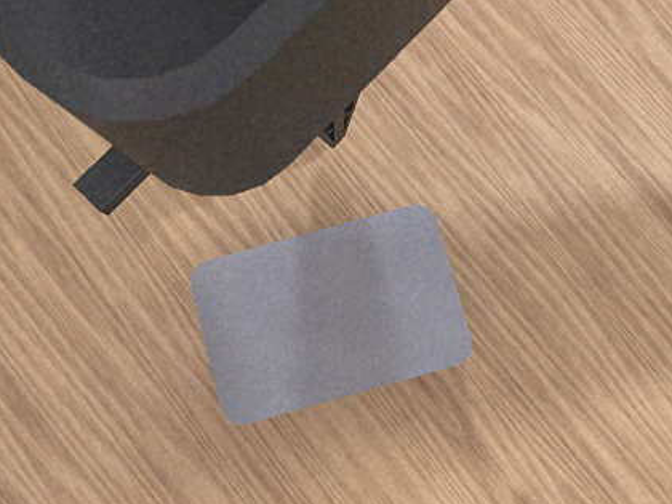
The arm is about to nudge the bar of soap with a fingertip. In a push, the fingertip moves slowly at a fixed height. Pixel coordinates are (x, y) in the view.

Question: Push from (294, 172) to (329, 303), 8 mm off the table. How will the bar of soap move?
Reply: It slides along with almost no turn.

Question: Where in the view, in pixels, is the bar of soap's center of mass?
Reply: (331, 312)
